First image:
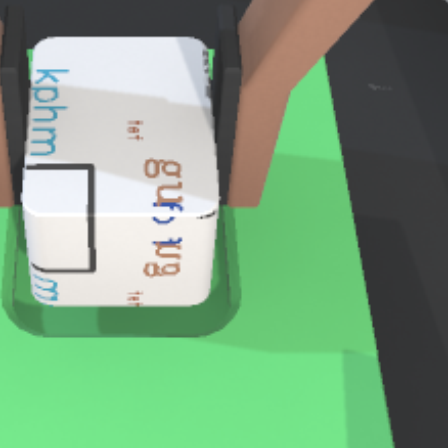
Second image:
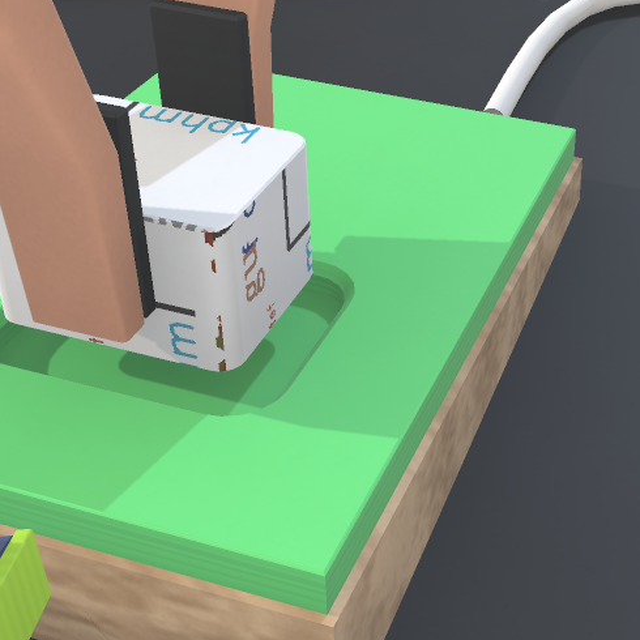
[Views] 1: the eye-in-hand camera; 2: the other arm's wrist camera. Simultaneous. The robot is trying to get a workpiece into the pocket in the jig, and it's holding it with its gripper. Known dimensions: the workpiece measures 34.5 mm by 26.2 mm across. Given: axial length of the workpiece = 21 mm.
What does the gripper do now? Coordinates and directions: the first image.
It's lined up and straight, so push it straight in.

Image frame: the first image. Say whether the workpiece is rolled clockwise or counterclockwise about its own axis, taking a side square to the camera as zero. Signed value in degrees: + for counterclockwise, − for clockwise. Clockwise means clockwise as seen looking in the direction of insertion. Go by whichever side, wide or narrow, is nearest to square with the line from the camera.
0
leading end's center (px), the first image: (120, 213)
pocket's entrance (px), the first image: (121, 217)
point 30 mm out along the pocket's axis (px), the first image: (121, 82)
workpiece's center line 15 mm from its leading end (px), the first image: (120, 149)
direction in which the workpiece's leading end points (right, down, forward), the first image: [0.00, 0.67, 0.75]
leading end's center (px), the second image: (164, 293)
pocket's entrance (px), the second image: (173, 309)
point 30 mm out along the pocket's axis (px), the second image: (147, 115)
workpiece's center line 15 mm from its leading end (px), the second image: (151, 199)
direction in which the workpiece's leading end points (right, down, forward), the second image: [-0.05, 0.83, 0.56]
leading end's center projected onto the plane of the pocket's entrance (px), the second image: (166, 307)
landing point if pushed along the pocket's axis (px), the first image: (120, 223)
